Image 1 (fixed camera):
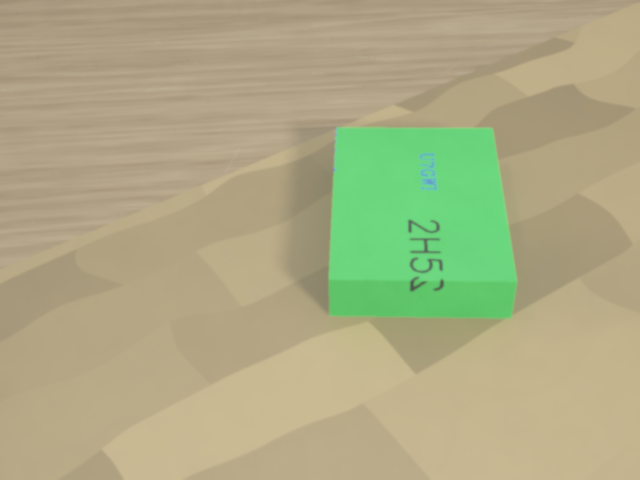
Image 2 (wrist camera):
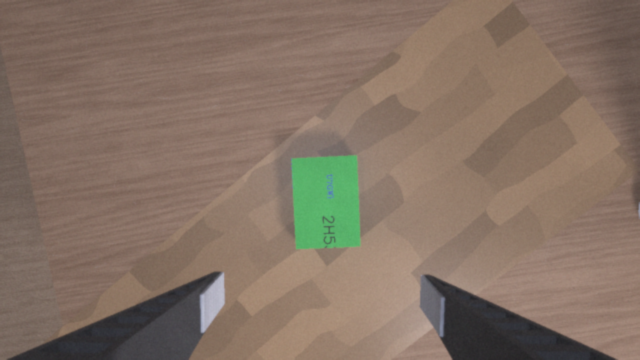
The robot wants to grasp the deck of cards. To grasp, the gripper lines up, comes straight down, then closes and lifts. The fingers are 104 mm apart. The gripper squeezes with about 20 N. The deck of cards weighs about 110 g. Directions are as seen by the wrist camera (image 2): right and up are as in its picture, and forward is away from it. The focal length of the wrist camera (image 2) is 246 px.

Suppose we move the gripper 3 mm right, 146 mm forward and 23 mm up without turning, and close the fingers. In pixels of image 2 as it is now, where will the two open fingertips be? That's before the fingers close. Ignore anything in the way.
(277, 210) and (369, 211)

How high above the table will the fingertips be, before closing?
7 mm

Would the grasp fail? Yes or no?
No
